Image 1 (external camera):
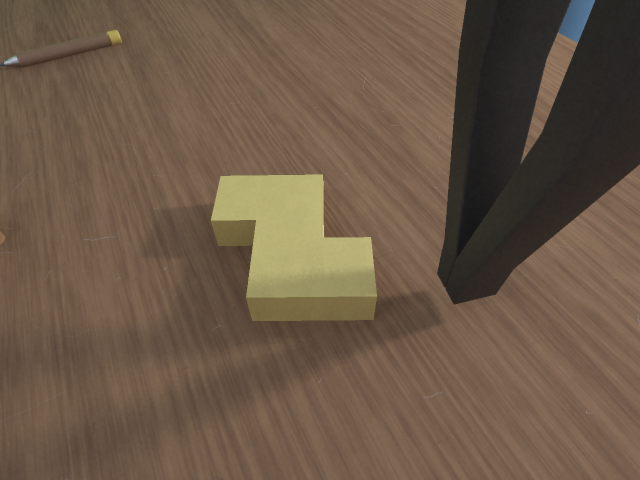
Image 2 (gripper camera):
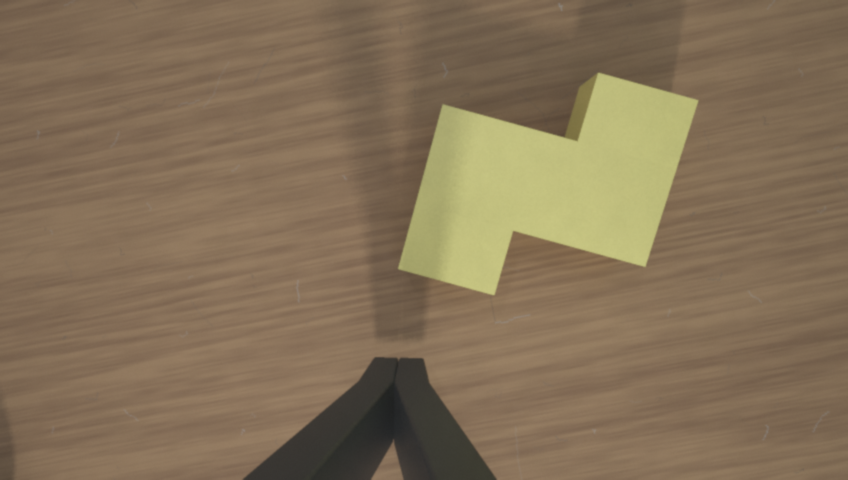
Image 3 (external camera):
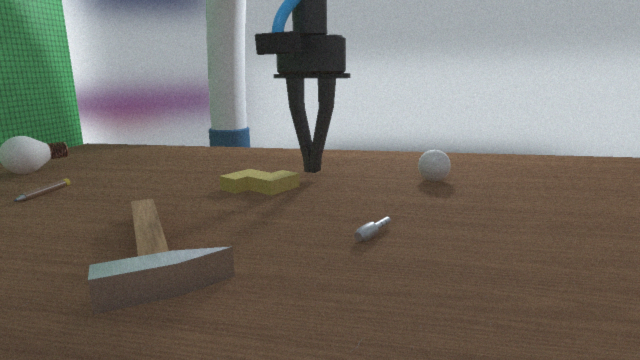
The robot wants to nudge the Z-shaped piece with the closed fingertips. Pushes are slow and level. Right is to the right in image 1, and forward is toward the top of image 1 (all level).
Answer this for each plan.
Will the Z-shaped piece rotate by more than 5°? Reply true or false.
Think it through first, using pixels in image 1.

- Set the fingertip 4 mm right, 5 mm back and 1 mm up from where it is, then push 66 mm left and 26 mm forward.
Center of mass: (290, 241)
Path: (479, 291) to (313, 243)
Looking along the push, its line passes 1 mm left of the center of mass.
That leaves almost no lever to turn it.
Answer: false
